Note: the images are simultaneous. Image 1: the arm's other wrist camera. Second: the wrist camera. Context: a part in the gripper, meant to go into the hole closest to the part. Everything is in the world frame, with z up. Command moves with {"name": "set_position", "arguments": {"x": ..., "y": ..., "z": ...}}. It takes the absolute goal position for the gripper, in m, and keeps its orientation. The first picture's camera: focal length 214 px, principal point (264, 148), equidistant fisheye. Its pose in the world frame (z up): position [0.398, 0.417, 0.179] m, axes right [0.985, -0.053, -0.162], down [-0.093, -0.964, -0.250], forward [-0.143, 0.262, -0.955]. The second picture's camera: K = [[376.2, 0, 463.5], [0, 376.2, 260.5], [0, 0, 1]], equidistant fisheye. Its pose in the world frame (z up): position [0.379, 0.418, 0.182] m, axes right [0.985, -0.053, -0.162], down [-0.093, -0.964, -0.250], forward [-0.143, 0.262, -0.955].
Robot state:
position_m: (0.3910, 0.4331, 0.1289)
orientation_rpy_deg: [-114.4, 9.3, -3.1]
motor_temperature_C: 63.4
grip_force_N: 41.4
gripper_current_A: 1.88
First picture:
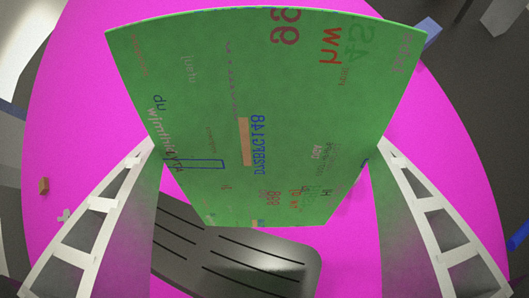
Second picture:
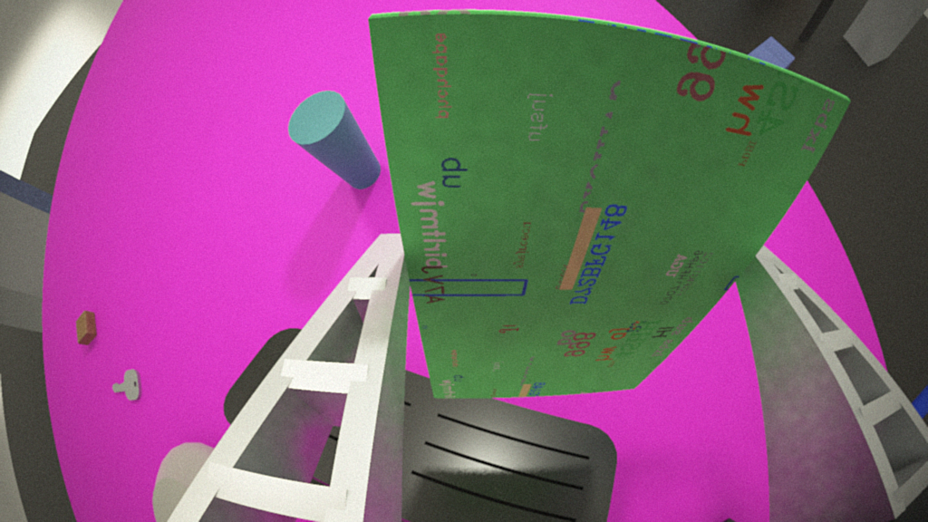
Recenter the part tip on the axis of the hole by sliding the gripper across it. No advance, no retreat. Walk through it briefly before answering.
Now at (0.3910, 0.4331, 0.1289)
Move by (-0.0016, 0.0015, -0.0006)
x: 0.3910 - 0.0016 = 0.3894
y: 0.4331 + 0.0015 = 0.4346
z: 0.1289 - 0.0006 = 0.1283
Answer: {"name": "set_position", "arguments": {"x": 0.3894, "y": 0.4346, "z": 0.1283}}

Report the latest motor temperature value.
63.4 C

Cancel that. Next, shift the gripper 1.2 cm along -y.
{"name": "set_position", "arguments": {"x": 0.3910, "y": 0.4211, "z": 0.1289}}
